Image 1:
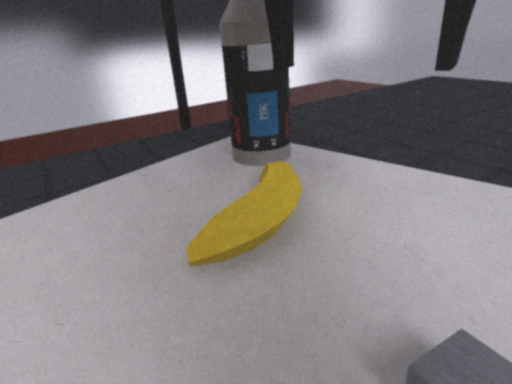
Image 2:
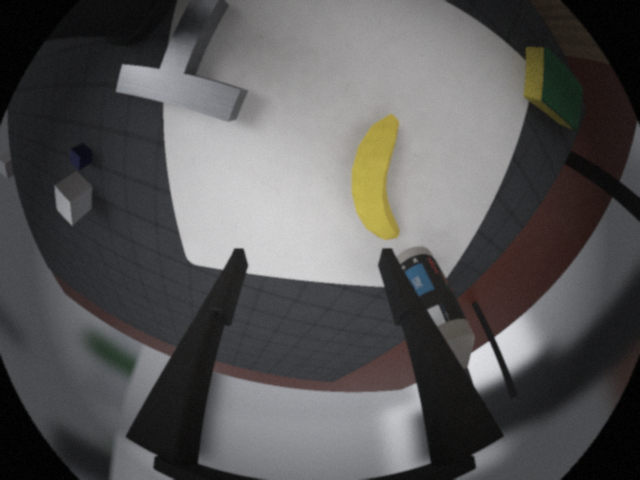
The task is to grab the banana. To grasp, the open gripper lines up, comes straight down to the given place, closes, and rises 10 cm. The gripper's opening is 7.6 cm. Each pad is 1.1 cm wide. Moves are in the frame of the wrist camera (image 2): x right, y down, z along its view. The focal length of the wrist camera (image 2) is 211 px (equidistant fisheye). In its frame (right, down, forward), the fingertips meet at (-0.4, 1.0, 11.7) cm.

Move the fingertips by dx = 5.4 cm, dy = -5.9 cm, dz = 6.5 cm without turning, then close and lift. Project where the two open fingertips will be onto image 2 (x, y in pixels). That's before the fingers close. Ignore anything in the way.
(334, 183) and (413, 187)

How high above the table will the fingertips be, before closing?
1.5 cm

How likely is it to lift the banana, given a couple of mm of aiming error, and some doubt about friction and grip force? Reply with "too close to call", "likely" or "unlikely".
too close to call
